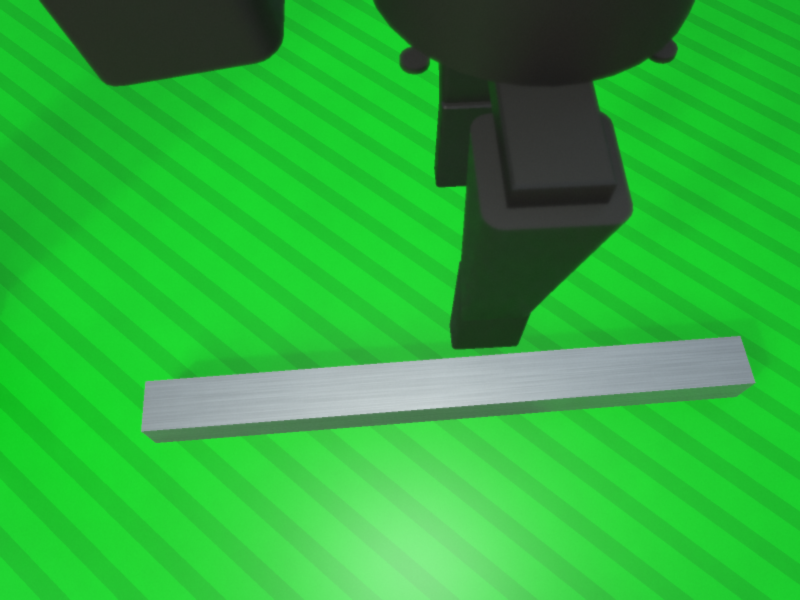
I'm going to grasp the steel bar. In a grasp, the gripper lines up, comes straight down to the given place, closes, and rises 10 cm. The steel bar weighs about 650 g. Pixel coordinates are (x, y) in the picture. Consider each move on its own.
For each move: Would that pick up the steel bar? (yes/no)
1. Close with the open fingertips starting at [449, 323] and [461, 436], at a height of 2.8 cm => no
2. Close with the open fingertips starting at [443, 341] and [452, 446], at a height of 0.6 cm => yes
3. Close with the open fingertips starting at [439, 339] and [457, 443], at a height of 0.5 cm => yes
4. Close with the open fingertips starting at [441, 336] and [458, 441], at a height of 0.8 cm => yes
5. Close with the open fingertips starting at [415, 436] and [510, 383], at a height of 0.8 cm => no
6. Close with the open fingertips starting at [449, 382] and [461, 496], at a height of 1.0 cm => no
